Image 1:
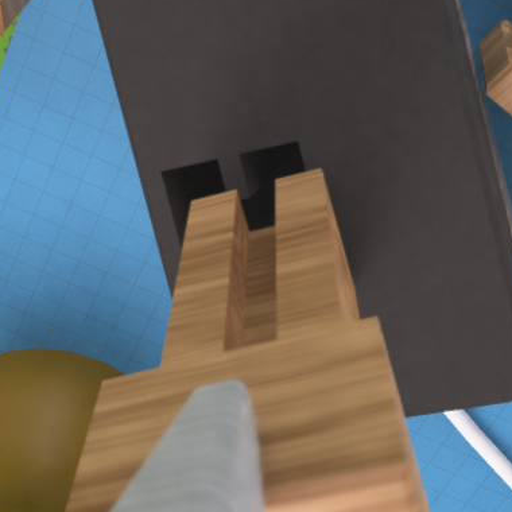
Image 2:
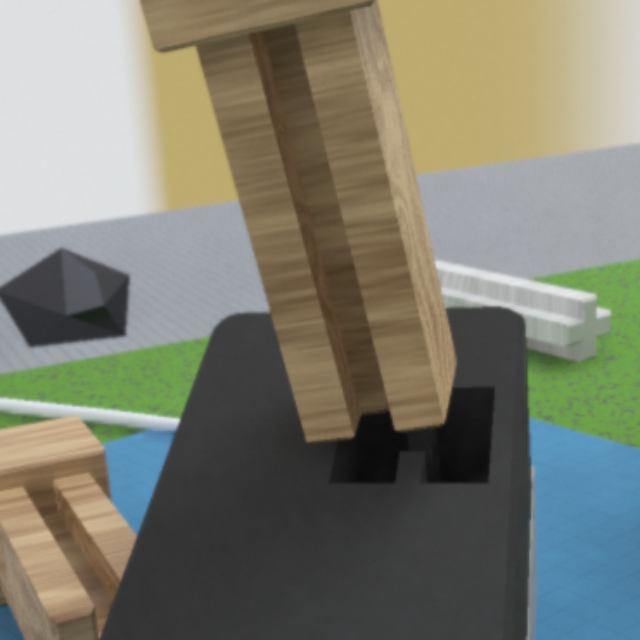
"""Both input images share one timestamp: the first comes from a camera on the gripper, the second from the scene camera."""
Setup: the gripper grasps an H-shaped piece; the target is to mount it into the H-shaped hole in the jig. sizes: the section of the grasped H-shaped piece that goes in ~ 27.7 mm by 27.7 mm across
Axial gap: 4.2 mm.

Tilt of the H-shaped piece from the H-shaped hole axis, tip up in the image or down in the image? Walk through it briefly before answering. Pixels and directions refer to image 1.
Tip at (273, 242)
50 mm back along its center line: (274, 359)
If it were straight, that would be at (217, 319)
The difference has a component of 37.8 px down in the image
At about 5.74 px/mm, that's 37.8 / 5.74 = 6.6 mm
Its tail end leans asin(6.6 / 50) = 8° that way, so its tip points up in the image
Answer: Up

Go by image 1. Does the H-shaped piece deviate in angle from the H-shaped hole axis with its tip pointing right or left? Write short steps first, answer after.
Tip at (273, 242)
50 mm back along its center line: (274, 359)
If it were straight, that would be at (217, 319)
The difference has a component of 55.3 px right
At about 5.88 px/mm, that's 55.3 / 5.88 = 9.4 mm
Its tail end leans asin(9.4 / 50) = 11° that way, so its tip points left
Answer: Left

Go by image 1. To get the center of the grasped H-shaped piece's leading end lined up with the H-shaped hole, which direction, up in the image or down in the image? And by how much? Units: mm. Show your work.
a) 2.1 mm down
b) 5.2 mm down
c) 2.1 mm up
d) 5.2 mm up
Tip at (273, 242), H-shaped hole at (246, 226)
Gap along the axis ≈ 4.2 mm
Pushed straight in, it lands at (277, 237)
Its miss has a component of 9.6 px down in the image
Scale that way ≈ 4.55 px/mm
Offset = 9.6 / 4.55 = 2.1 mm
Answer: c

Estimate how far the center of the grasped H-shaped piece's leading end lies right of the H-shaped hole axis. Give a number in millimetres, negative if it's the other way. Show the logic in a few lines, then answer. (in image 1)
Tip at (273, 242), H-shaped hole at (246, 226)
Gap along the axis ≈ 4.2 mm
Pushed straight in, it lands at (277, 237)
Its miss has a component of 31.1 px right
Scale that way ≈ 4.6 px/mm
Offset = 31.1 / 4.6 = 6.8 mm
Answer: 6.8
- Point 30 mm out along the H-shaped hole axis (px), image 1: (213, 264)
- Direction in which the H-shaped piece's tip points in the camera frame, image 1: [0.06, -0.28, 0.96]
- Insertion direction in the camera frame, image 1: [0.24, -0.15, 0.96]
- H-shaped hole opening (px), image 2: (414, 433)
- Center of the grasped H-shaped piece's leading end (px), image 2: (385, 405)
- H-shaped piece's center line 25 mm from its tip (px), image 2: (357, 293)
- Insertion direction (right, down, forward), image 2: [0.13, 0.79, 0.60]
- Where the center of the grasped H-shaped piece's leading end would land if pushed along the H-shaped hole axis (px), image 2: (387, 422)

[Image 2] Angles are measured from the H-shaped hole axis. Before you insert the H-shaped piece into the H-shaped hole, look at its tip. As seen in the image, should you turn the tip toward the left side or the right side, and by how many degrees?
The left side, 7 degrees

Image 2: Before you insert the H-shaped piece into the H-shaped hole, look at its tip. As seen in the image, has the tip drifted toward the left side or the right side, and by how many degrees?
The right side, 7 degrees
